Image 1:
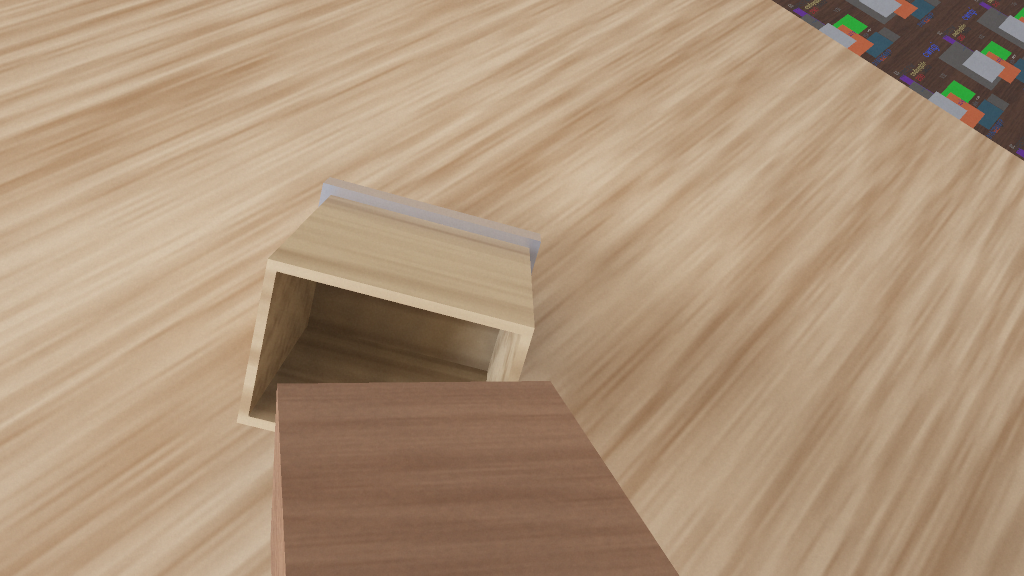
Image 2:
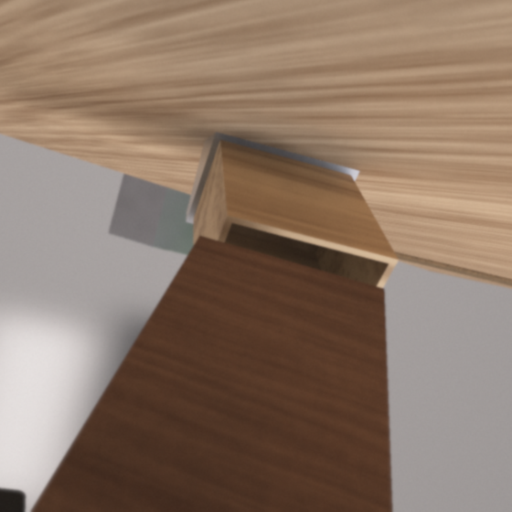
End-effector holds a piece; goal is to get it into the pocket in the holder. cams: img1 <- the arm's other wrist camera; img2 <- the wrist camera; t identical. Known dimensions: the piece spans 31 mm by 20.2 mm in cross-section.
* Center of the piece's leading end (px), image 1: [411, 457]
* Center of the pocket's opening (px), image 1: [382, 376]
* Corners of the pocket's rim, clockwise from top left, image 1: [276, 271], [521, 334], [480, 472], [248, 416]
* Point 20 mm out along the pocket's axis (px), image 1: [354, 455]
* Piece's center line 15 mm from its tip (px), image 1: [436, 541]
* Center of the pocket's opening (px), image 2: [291, 285]
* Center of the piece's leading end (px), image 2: [275, 308]
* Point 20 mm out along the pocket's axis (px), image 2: [309, 360]
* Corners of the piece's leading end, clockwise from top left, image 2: [200, 234], [384, 287], [350, 381], [183, 326]
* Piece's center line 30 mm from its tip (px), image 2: [239, 442]
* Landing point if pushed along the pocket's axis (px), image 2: [267, 266]
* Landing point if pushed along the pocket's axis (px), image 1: [422, 408]
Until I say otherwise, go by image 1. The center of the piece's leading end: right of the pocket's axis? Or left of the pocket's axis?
Right
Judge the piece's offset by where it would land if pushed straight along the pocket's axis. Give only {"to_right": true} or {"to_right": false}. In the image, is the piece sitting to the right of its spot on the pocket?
{"to_right": true}
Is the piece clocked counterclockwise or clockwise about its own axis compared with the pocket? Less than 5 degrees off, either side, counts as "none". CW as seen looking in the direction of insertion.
Counterclockwise
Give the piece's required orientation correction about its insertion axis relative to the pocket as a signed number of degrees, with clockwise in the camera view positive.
8°
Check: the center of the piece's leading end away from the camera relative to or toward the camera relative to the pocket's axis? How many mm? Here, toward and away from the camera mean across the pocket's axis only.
Away, 2.9 mm
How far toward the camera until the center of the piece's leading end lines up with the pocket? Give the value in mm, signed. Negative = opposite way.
2.9
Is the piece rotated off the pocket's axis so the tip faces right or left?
Left
